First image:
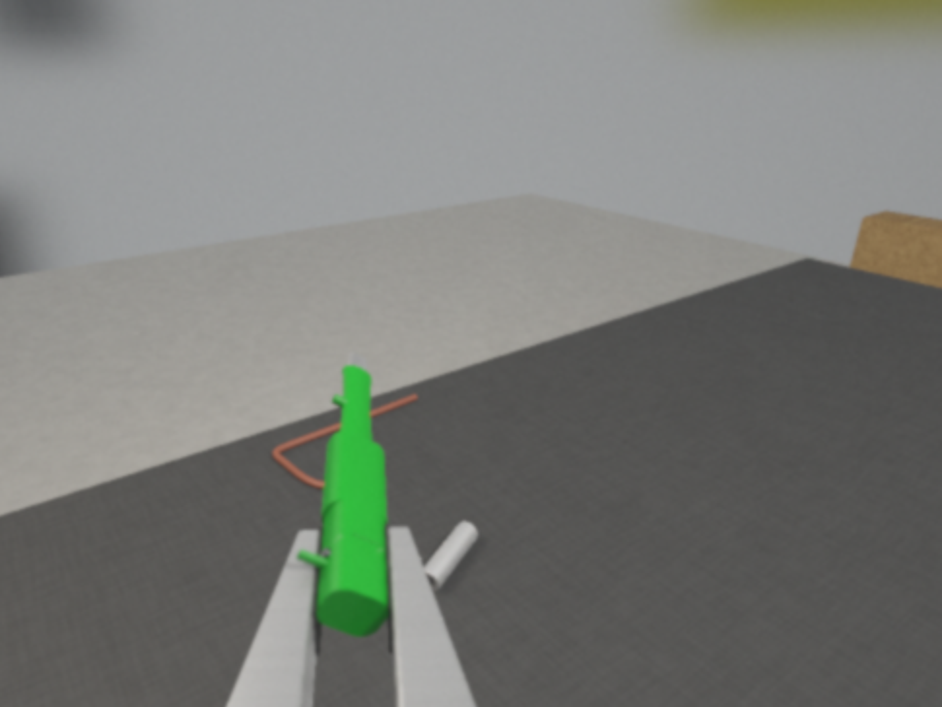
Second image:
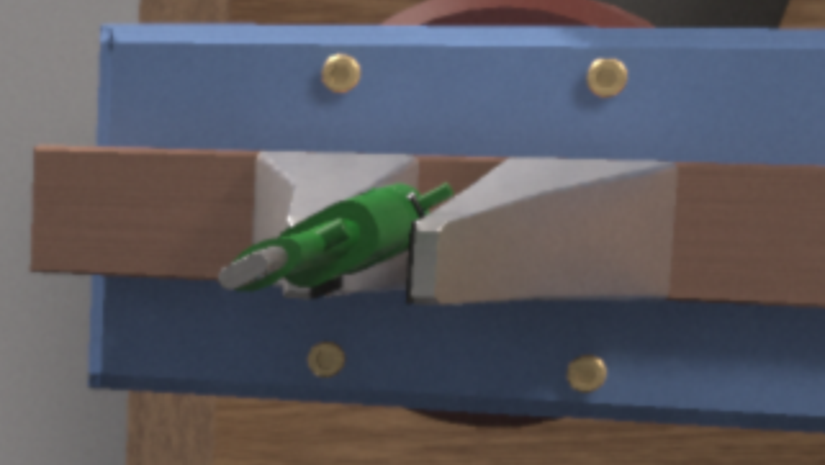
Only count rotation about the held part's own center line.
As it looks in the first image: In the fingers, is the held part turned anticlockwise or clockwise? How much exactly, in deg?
Clockwise, 30.1°

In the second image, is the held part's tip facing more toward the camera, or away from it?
Toward

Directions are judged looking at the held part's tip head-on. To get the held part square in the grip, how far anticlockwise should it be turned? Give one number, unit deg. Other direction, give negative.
-30.1
